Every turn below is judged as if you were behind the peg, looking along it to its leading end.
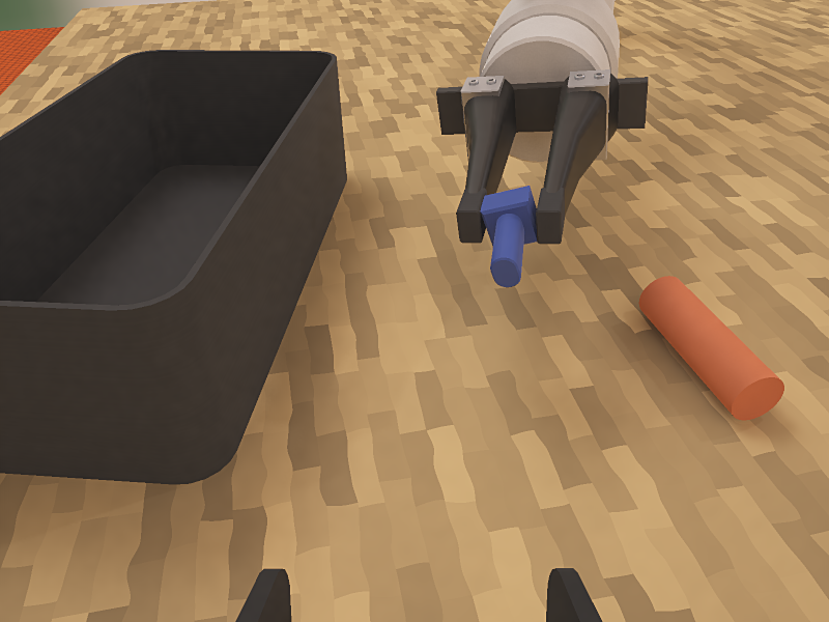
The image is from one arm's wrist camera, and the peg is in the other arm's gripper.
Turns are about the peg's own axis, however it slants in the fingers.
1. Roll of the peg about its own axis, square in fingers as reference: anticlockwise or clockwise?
clockwise
